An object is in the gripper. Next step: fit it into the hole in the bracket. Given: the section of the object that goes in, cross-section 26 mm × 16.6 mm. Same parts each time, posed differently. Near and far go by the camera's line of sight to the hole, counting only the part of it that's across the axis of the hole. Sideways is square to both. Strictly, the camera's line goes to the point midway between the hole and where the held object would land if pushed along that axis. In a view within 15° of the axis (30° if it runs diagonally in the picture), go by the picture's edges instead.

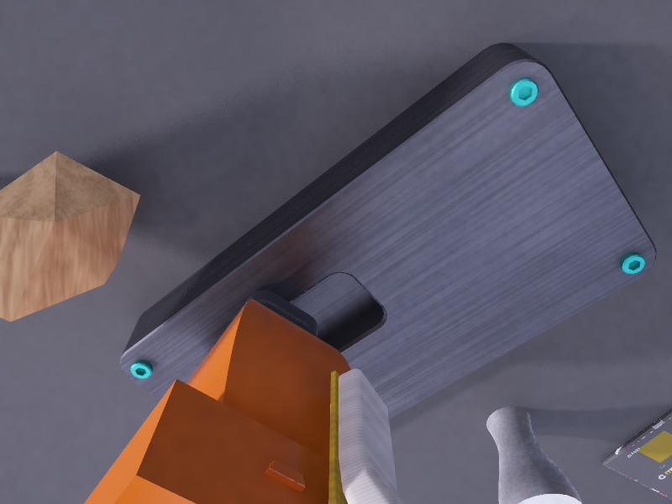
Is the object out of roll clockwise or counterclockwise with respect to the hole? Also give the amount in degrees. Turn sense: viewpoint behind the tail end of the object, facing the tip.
15° counterclockwise
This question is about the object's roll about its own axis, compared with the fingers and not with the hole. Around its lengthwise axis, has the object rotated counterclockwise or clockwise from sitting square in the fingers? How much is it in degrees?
23° counterclockwise
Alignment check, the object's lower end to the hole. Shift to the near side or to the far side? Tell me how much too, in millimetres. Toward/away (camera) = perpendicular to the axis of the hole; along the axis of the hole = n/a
4.8 mm to the near side
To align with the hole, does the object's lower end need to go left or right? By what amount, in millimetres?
12.9 mm right
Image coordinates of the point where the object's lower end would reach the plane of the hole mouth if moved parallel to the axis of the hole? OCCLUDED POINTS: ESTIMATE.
[260, 338]
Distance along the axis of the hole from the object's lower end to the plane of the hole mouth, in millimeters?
1.5 mm

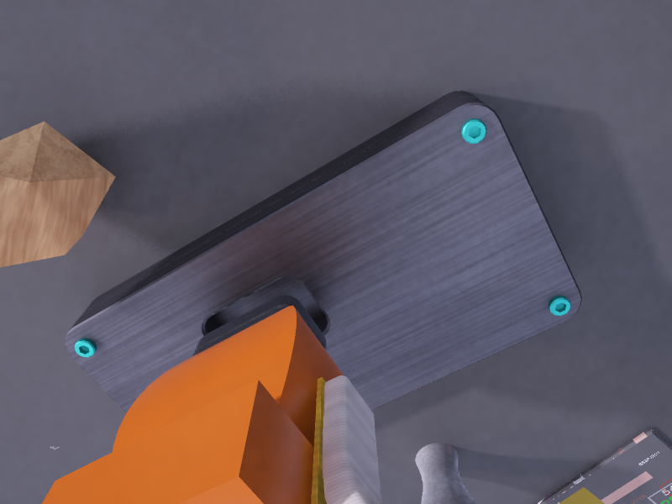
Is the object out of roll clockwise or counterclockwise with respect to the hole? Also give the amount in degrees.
0°
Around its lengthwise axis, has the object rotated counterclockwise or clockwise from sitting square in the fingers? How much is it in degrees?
0°
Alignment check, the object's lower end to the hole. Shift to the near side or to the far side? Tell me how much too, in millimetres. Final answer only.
0.0 mm
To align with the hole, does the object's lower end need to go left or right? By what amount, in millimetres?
0.0 mm
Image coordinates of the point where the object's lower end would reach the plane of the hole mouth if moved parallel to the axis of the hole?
[265, 326]
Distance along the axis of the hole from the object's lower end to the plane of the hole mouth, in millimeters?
5.9 mm

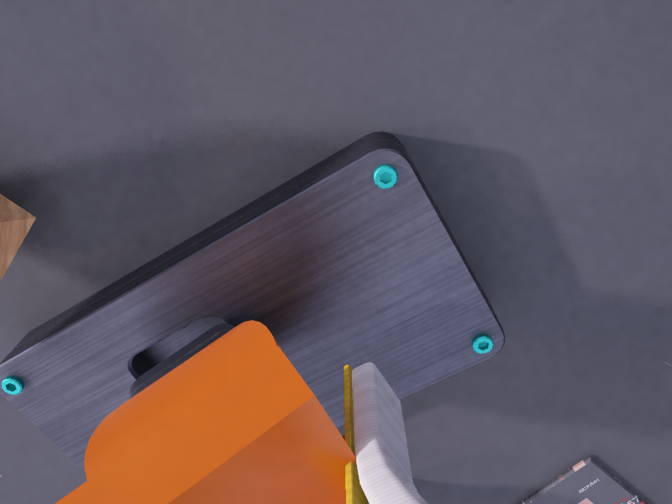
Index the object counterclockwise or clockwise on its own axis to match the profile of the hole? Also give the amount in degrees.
4° counterclockwise
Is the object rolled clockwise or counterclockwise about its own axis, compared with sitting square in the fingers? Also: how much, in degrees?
4° clockwise
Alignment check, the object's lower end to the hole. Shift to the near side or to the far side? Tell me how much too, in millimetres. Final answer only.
1.4 mm to the far side
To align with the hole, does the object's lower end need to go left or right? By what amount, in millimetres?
2.1 mm left
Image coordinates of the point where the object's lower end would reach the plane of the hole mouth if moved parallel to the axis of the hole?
[202, 362]
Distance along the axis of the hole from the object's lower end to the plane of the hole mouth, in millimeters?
5.3 mm
